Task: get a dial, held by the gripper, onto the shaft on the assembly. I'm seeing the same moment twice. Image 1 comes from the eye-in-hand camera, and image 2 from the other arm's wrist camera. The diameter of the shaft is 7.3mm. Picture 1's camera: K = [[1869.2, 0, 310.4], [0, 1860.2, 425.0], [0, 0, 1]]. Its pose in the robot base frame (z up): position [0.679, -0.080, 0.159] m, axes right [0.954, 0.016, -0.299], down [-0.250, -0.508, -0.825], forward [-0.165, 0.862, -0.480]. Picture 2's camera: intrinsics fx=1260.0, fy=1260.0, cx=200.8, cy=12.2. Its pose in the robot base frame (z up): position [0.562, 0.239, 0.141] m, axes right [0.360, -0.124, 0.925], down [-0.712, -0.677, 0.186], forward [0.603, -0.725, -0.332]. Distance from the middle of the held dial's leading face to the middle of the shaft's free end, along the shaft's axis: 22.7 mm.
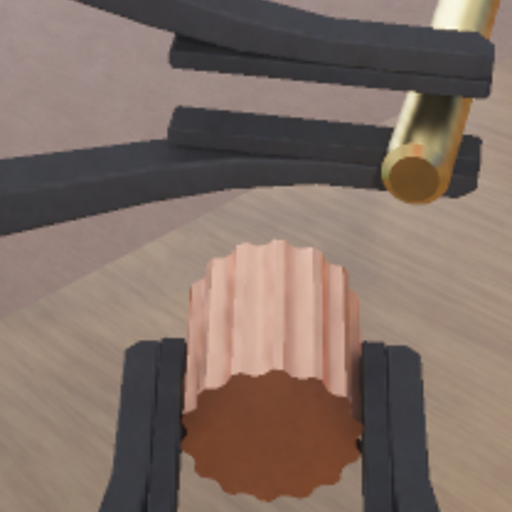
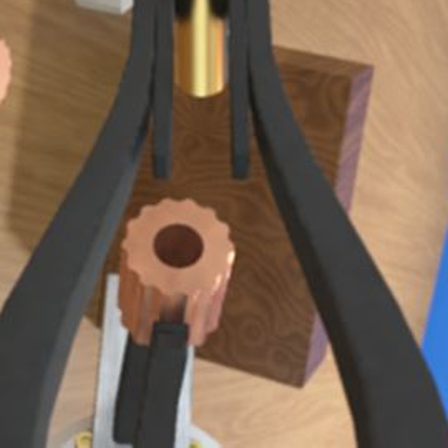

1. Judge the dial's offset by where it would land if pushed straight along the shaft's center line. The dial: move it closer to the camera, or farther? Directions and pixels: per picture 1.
Closer
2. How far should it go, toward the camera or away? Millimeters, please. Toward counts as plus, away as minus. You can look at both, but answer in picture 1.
+5.4 mm
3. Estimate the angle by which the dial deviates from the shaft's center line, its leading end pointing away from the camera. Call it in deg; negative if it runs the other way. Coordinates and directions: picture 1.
-3
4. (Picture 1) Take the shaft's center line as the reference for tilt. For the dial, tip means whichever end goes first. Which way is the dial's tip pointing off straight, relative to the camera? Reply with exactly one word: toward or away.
toward
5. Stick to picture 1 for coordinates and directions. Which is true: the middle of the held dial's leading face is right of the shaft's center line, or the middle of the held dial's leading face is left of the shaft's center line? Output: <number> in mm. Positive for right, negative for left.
-9.1
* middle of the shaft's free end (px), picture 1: (414, 179)
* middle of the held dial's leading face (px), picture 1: (273, 307)
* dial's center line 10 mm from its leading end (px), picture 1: (272, 375)
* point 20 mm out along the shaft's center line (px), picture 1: (382, 279)
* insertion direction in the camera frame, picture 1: [0.19, -0.59, 0.78]
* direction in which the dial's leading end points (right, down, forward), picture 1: [0.00, -0.69, 0.73]
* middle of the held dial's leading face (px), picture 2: (178, 245)
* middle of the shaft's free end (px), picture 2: (201, 84)
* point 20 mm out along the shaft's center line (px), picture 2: (201, 184)
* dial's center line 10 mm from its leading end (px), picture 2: (173, 279)
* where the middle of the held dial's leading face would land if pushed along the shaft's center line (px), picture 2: (176, 131)
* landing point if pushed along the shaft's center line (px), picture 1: (318, 192)
